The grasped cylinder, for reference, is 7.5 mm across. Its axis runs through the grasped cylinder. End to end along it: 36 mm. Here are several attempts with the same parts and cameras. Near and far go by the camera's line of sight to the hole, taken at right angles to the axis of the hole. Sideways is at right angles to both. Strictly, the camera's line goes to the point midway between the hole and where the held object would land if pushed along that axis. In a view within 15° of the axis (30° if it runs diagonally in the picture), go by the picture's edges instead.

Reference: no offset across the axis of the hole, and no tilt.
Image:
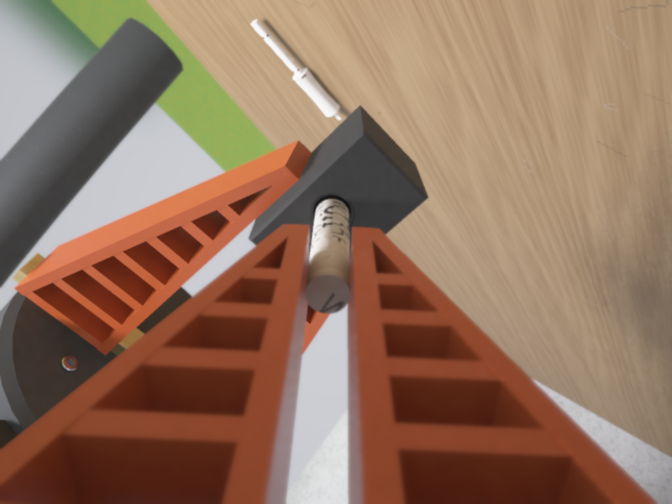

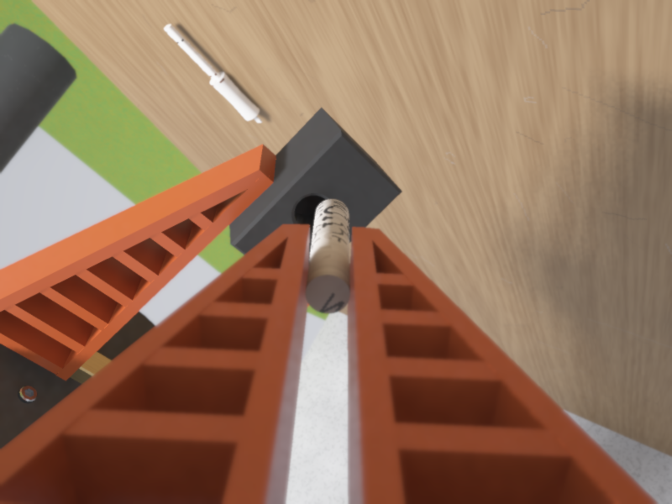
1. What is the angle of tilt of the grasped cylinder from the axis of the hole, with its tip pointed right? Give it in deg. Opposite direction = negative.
11
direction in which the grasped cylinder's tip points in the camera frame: [0.01, -0.43, 0.90]

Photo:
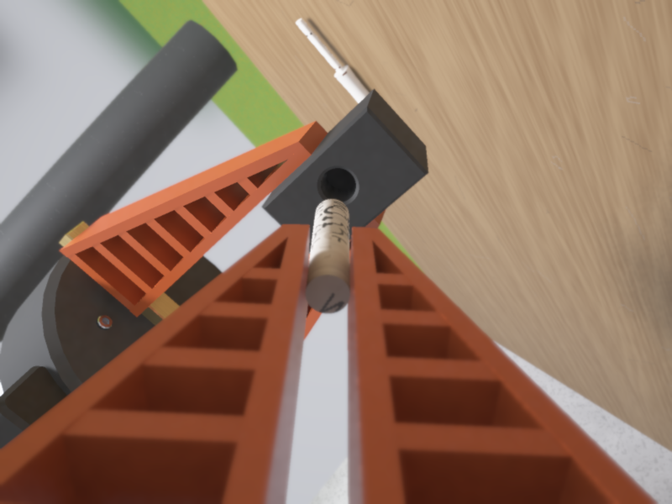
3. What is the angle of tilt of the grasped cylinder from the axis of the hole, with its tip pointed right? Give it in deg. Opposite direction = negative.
-6
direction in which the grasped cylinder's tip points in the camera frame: [0.01, -0.43, 0.90]

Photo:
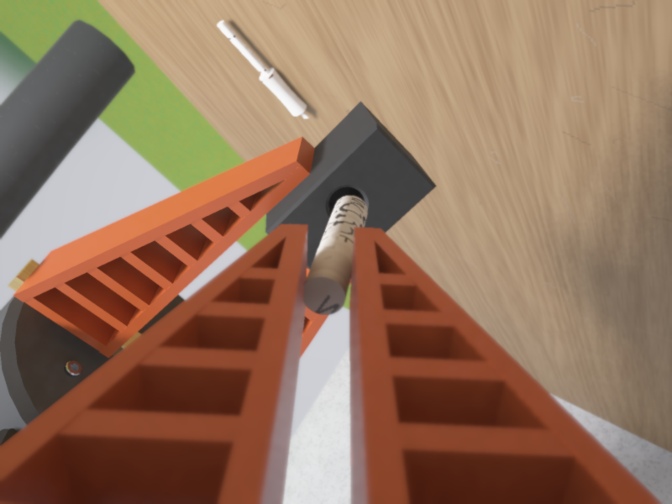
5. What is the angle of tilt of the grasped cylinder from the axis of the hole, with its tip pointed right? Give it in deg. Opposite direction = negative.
14
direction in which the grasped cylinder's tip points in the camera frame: [0.15, -0.46, 0.88]
